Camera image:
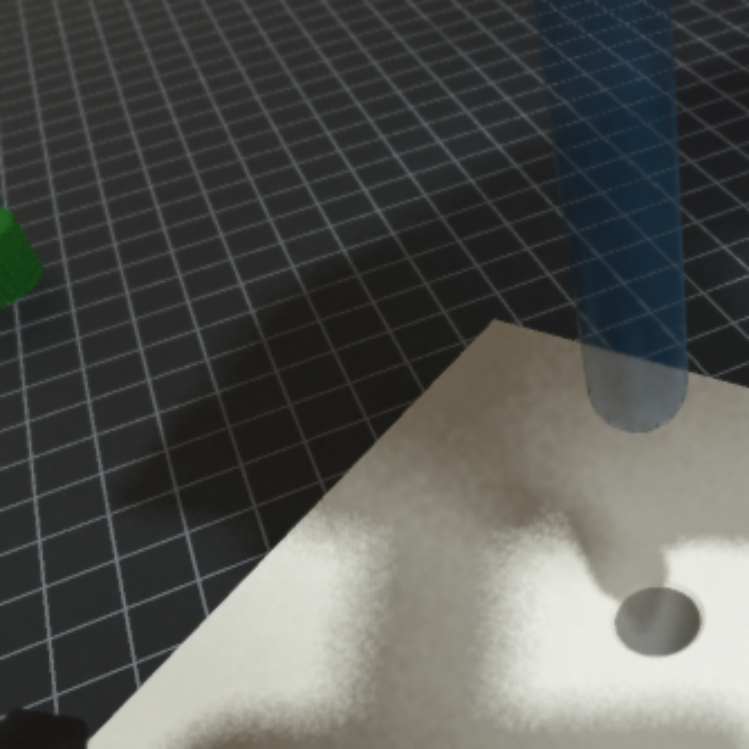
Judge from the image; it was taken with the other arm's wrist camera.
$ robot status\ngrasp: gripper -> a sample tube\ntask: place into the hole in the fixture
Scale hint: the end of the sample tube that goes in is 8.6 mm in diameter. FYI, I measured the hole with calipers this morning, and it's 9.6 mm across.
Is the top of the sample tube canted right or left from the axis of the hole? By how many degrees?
0 deg
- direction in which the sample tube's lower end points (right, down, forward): [0.10, 0.68, 0.72]
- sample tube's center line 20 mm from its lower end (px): (621, 216)
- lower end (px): (640, 419)
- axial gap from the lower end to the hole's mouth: 31 mm
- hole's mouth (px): (657, 617)
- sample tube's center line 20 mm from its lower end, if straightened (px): (621, 216)

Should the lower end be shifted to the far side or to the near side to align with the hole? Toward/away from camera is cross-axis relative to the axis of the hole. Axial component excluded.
far side

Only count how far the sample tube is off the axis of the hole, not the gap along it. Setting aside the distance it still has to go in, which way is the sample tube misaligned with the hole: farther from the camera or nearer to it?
Nearer
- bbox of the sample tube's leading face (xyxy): [618, 404, 662, 434]

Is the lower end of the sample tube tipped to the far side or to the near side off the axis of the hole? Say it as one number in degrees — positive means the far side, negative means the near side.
0
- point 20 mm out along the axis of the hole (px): (645, 492)
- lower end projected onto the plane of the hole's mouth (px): (659, 627)
